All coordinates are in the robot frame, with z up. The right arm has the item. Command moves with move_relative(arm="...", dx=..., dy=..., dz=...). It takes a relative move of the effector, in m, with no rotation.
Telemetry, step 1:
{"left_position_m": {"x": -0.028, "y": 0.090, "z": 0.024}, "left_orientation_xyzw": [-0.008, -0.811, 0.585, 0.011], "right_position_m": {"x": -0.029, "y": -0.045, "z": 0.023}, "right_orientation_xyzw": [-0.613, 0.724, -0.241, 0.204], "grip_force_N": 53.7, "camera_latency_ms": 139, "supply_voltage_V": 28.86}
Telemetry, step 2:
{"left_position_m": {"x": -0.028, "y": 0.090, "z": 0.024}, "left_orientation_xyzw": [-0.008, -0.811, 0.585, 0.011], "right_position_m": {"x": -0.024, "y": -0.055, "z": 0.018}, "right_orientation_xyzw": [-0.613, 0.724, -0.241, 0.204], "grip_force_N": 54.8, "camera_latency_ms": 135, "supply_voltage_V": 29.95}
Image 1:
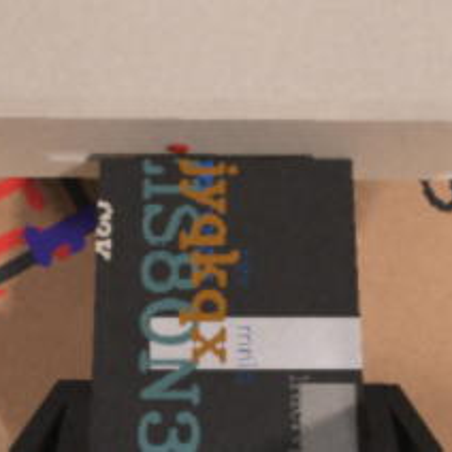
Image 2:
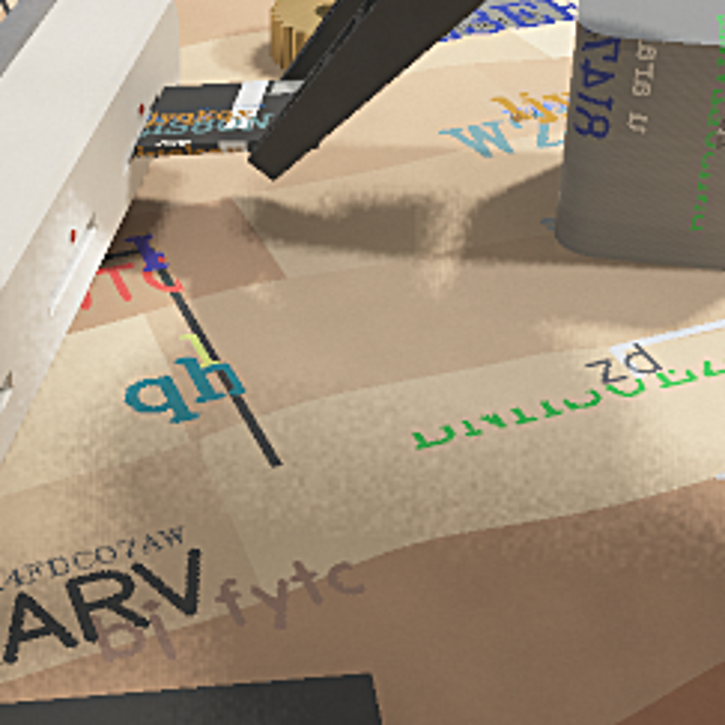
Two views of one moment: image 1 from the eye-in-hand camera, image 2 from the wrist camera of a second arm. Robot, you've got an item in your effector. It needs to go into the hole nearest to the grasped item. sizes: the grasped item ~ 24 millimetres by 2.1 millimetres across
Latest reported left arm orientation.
[-0.008, -0.811, 0.585, 0.011]
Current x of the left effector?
-0.028 m
